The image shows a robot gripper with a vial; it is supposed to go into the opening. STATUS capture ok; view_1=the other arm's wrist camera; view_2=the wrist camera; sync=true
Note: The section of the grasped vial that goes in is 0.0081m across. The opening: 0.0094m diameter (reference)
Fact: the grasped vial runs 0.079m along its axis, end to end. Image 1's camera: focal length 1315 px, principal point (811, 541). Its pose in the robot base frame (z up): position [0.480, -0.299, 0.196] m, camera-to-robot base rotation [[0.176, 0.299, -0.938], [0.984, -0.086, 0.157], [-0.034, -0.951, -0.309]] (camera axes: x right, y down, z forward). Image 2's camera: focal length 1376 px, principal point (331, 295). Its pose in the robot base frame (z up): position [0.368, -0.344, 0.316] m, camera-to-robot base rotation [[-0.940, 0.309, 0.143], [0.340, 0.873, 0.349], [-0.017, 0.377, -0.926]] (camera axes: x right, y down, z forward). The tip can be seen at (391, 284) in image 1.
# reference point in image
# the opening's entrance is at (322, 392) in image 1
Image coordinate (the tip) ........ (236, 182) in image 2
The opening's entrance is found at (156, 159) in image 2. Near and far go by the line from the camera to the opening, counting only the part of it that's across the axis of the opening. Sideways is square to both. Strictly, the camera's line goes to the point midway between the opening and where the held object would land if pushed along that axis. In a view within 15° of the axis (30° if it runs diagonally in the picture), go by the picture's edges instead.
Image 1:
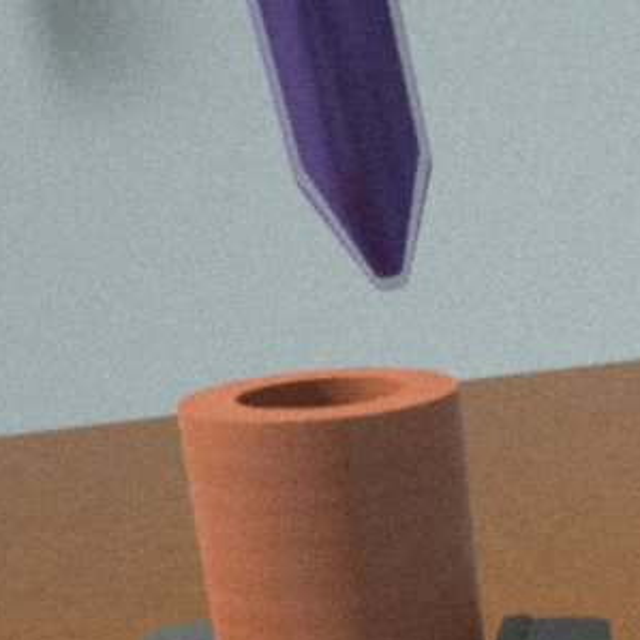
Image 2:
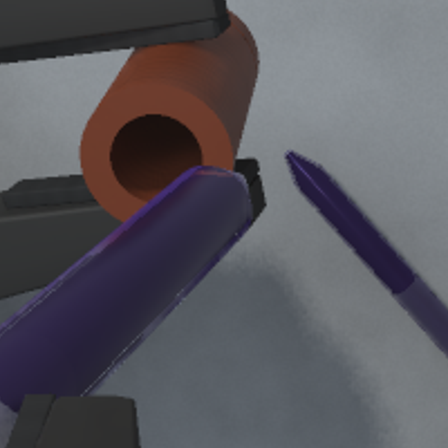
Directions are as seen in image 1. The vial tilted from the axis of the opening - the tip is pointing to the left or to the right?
Right
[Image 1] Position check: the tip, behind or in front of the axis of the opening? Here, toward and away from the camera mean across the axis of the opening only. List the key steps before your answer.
Image 1: tip at (391, 284), opening at (322, 392)
Image 2: tip at (236, 182), opening at (156, 159)
Let g be the gap along the axis, d the offset away from image 1's camera, and s the offset to the right in image 1
s ≈ 4.8 mm
In image 1 it looks 6.3 mm out along the axis: 0.98 g + 0.18 d - 0.01 s = 6.3
In image 2 it looks -1.1 mm out along the axis: 0.33 g - 0.76 d + 0.55 s = -1.1
Solving: g = 5.2 mm, d = 7.2 mm
Answer: Behind
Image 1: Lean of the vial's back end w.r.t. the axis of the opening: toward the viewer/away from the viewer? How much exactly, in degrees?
Toward, 13°
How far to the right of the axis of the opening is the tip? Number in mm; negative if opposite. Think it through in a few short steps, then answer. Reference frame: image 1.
Tip at (391, 284), opening at (322, 392)
Gap along the axis ≈ 5.1 mm
Pushed straight in, it lands at (400, 365)
Its miss has a component of 81.5 px to the right
Scale that way ≈ 17.09 px/mm
Offset = 81.5 / 17.09 = 4.8 mm
Answer: 4.8
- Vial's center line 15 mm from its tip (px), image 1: (332, 36)
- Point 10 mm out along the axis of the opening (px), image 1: (298, 216)
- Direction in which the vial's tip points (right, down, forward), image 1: [0.05, 0.84, 0.54]
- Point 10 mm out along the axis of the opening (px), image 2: (142, 191)
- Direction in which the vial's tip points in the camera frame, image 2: [0.27, -0.38, 0.88]
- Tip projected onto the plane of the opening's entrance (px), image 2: (240, 166)
